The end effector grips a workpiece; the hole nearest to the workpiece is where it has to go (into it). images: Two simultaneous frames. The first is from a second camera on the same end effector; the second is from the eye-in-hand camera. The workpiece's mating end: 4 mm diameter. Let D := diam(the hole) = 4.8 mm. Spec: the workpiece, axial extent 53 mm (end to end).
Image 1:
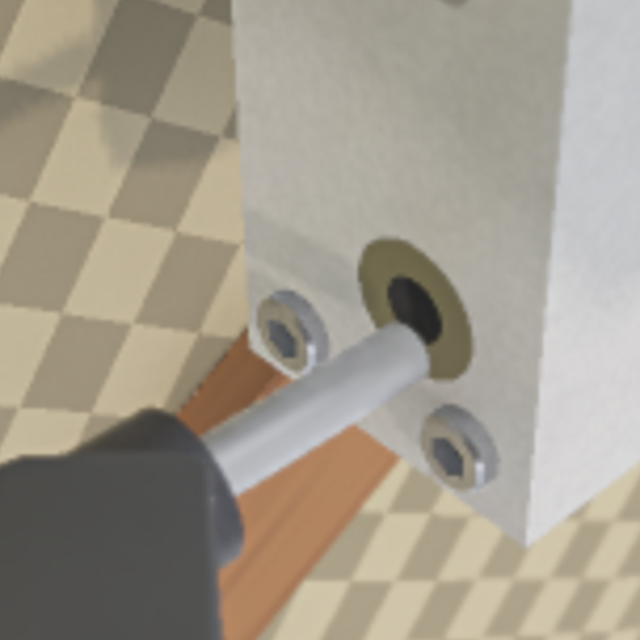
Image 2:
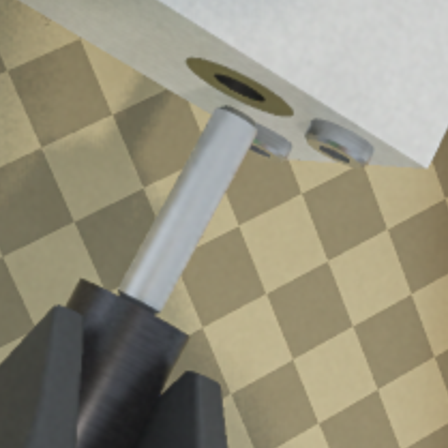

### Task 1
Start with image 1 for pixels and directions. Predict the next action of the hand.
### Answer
Shift the workpiece 2 mm toward the top of the picture and 1 mm away from the viewer. Then push it straight in.
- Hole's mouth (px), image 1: (415, 310)
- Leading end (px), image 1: (412, 347)
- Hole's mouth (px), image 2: (239, 87)
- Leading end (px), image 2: (239, 114)
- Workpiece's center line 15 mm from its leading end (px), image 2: (153, 275)
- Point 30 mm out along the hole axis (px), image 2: (80, 412)
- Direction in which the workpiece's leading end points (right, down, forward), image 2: [0.47, -0.88, 0.06]
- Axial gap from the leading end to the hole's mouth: 2 mm
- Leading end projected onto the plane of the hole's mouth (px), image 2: (252, 88)
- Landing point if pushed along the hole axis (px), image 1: (440, 329)
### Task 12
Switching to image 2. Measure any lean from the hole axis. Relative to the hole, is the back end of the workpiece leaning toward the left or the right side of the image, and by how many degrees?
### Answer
Toward the left side, 2 degrees
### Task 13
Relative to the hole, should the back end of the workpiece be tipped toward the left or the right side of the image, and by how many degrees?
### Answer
Toward the right side, 2 degrees
